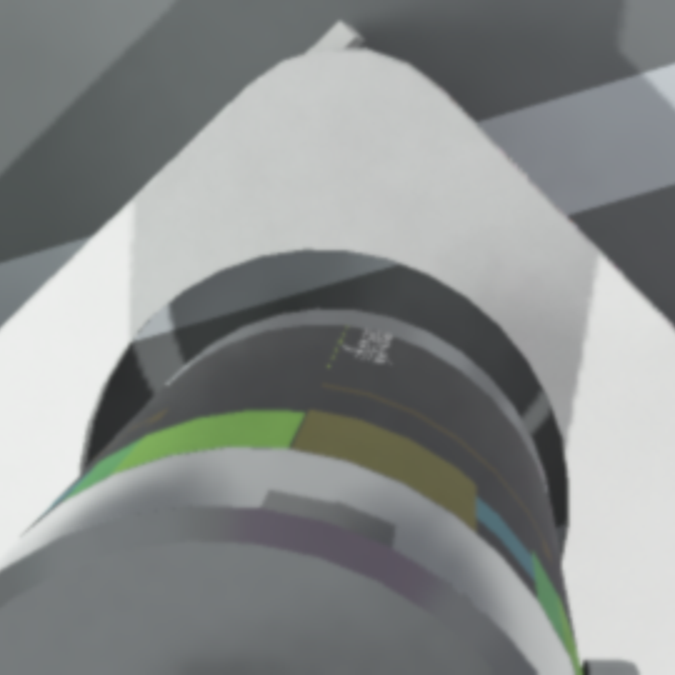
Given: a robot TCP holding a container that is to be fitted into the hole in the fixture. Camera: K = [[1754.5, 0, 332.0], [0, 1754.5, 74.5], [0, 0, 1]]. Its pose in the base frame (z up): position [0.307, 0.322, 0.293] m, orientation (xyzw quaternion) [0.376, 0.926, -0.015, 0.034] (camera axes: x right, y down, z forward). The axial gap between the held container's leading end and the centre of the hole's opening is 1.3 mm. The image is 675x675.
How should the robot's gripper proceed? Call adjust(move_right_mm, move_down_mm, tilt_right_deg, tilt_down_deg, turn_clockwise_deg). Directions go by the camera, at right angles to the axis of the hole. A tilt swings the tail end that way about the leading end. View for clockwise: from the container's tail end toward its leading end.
adjust(-1.7, -3.1, 0, 0, 0)

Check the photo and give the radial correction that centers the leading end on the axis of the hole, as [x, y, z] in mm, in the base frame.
[-1.0, -3.4, 0.0]

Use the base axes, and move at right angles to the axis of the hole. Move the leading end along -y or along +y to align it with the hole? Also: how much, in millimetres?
3 mm -y

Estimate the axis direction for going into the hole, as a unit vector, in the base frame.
[0.00, 0.00, -1.00]

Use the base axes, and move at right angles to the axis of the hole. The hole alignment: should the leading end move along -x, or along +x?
-x

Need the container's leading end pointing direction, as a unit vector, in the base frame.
[-0.01, 0.00, -1.00]

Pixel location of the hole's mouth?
(321, 496)

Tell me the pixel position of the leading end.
(333, 523)

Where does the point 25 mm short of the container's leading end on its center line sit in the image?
(316, 579)

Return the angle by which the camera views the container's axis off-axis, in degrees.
15

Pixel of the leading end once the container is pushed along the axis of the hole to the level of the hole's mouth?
(334, 520)

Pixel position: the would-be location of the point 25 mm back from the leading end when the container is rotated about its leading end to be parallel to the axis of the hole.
(318, 577)
